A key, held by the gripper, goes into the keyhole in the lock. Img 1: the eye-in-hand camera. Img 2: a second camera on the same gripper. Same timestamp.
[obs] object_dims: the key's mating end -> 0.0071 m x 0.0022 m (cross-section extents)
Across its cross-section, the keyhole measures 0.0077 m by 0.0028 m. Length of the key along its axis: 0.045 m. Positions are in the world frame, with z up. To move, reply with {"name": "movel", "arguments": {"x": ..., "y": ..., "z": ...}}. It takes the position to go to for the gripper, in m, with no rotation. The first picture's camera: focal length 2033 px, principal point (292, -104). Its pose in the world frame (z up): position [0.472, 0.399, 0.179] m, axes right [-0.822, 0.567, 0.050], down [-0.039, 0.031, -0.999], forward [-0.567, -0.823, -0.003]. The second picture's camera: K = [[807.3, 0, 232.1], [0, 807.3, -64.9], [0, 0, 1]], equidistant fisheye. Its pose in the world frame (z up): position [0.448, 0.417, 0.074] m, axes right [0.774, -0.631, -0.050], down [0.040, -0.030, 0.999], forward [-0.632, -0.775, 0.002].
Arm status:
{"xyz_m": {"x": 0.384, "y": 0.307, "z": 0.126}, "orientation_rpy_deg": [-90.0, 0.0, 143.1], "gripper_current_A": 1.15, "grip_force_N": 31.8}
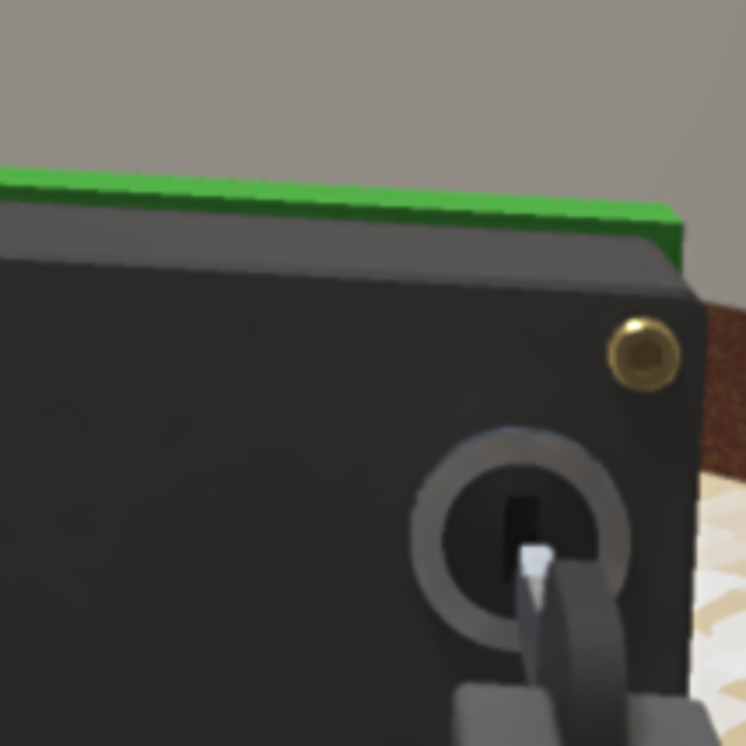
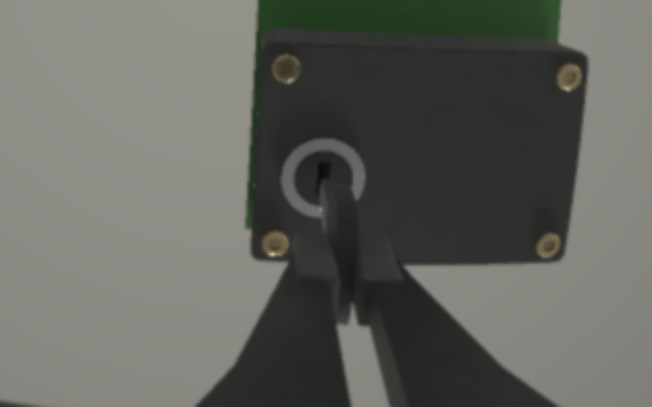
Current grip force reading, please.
31.8 N
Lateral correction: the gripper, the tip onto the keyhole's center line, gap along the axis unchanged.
{"name": "movel", "arguments": {"x": 0.384, "y": 0.307, "z": 0.126}}
